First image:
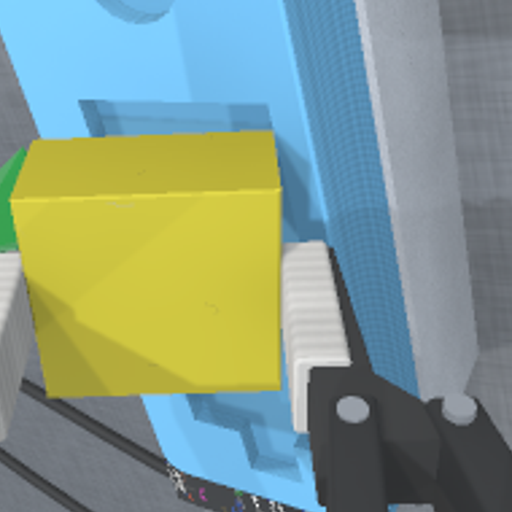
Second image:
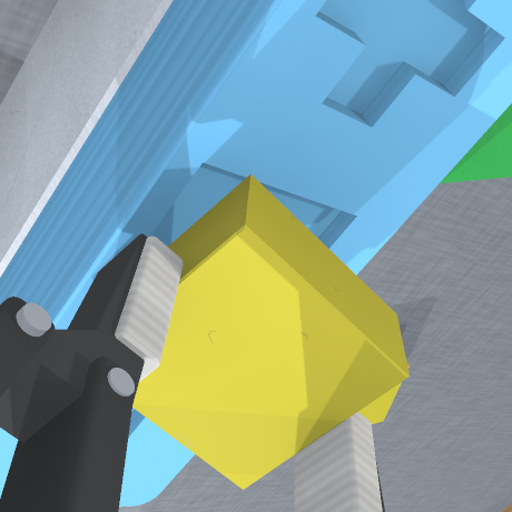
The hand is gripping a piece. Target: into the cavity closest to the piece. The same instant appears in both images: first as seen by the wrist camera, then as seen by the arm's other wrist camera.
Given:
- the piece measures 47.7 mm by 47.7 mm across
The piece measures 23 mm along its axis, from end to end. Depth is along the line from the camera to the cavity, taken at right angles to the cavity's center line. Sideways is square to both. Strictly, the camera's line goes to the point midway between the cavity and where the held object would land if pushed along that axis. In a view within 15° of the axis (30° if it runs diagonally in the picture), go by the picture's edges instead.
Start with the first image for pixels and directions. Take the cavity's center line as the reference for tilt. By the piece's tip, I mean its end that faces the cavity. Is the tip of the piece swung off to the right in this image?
No.
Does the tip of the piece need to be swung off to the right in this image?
Yes.
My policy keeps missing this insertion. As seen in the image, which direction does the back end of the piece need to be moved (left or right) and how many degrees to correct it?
Left, 20 degrees
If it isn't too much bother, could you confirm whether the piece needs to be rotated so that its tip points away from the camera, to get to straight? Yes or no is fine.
No
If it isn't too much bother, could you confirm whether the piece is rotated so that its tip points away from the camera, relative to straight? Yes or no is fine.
Yes
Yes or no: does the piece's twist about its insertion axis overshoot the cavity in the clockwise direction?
Yes
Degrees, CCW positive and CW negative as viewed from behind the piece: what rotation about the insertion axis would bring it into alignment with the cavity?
11°
